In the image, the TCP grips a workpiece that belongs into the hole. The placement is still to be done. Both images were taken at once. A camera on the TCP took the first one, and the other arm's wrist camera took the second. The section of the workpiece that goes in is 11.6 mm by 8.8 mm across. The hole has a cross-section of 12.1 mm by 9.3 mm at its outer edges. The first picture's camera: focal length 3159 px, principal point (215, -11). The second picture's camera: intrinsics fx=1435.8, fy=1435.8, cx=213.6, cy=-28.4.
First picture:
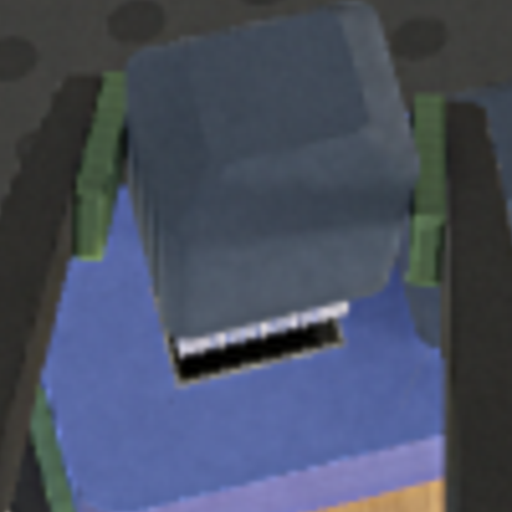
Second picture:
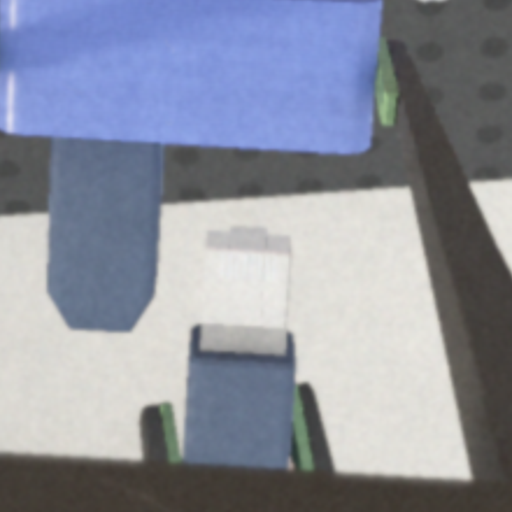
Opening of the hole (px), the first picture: (248, 316)
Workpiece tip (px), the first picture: (250, 289)
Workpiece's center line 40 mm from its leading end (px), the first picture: (272, 117)
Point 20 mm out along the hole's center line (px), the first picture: (257, 247)
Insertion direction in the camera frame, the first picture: [-0.02, 0.33, 0.94]
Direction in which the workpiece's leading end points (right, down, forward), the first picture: [-0.02, 0.33, 0.94]
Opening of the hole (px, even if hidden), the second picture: (250, 118)
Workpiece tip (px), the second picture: (249, 241)
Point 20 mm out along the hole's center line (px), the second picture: (241, 257)
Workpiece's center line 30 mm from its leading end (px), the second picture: (236, 441)
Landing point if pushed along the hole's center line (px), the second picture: (256, 123)
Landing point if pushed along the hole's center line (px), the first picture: (243, 344)
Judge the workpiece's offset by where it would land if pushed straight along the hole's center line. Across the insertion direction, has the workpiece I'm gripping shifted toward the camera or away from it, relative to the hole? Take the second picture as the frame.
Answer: It has shifted toward the camera.
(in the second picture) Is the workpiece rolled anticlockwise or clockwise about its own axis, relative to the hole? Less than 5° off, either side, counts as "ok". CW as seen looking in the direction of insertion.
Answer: ok
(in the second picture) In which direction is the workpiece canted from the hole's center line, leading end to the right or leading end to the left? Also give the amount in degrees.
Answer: 0°
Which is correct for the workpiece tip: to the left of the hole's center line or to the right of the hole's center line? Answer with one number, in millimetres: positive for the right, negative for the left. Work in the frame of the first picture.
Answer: -0.3
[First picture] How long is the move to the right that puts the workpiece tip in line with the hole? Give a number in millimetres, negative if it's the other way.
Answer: 0.3
